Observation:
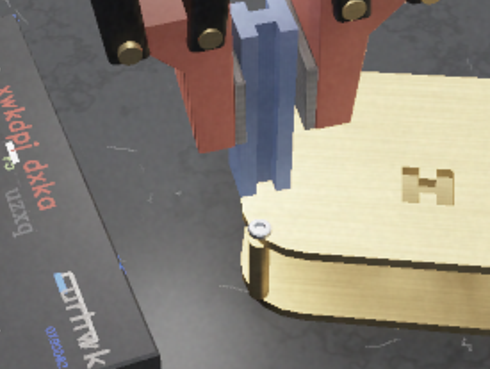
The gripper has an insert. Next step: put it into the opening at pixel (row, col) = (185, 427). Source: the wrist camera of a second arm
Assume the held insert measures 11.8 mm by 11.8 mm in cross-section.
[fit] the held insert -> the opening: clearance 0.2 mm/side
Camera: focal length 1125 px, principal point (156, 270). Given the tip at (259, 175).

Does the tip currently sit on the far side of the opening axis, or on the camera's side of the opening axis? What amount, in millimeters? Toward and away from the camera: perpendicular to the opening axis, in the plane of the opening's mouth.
Camera's side, 10.8 mm
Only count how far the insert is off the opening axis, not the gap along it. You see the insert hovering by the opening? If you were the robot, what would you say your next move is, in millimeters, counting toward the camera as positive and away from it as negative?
-10.8 mm
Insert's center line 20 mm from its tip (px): (260, 109)
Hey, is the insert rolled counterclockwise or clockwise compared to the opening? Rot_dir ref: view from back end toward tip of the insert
Counterclockwise
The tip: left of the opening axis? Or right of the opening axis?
Left
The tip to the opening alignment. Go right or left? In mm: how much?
Right, 39.2 mm
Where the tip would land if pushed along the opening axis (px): (258, 203)
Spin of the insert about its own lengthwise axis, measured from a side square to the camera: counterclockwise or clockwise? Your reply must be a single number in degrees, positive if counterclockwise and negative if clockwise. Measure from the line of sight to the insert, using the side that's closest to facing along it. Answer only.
+15
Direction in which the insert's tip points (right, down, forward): [0.06, 0.66, 0.75]
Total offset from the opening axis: 40.7 mm
